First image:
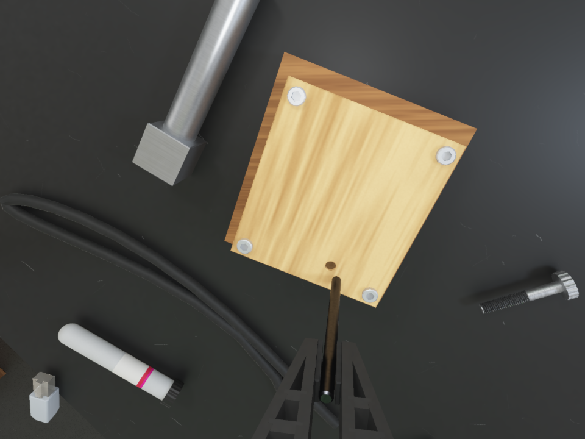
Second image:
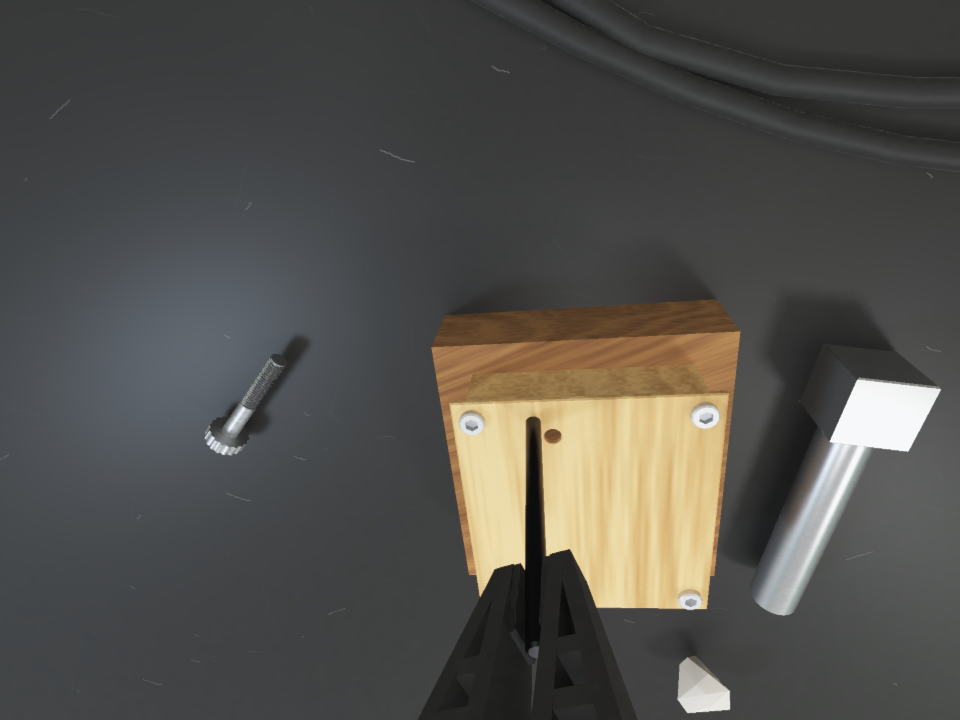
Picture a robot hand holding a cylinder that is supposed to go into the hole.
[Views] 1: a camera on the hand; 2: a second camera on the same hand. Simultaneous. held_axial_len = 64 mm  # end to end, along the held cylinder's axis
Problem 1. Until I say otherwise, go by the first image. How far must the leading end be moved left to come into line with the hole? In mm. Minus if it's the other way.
2.8

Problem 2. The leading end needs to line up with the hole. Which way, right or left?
Left

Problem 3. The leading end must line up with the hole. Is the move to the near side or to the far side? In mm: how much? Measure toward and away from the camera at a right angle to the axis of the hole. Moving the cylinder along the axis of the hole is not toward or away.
Near side, 6.4 mm

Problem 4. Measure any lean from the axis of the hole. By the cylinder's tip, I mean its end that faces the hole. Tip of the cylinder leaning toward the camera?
No

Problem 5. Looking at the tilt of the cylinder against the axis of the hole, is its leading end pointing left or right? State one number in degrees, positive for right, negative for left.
2
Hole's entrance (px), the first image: (330, 266)
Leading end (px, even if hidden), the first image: (336, 279)
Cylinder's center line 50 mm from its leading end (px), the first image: (329, 360)
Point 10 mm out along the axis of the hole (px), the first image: (329, 278)
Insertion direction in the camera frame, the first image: [0.13, -0.35, 0.93]
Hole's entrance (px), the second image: (552, 436)
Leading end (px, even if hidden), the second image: (533, 421)
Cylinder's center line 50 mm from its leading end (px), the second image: (536, 579)
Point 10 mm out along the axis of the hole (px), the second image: (553, 460)
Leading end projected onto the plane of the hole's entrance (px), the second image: (533, 421)
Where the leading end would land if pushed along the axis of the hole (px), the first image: (336, 279)

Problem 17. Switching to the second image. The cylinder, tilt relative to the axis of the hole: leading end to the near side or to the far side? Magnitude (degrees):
Near side, 1°

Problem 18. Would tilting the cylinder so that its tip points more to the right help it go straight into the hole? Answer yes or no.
yes
